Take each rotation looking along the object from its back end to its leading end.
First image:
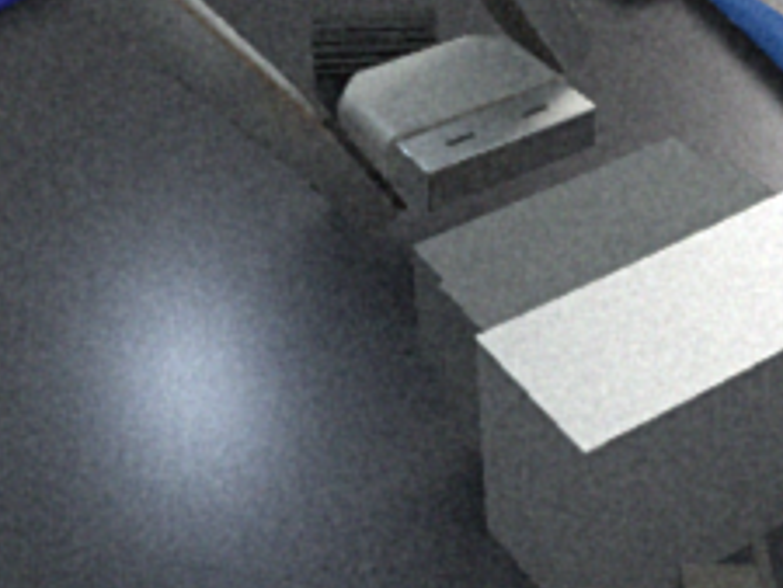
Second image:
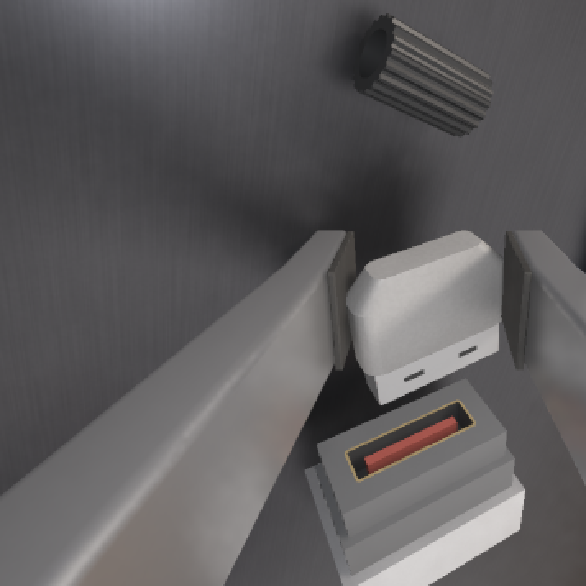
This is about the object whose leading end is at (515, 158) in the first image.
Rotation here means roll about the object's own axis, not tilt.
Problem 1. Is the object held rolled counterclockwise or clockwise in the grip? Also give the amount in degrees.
29 deg counterclockwise
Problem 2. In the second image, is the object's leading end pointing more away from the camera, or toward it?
away
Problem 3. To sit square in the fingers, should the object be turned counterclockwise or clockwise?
clockwise
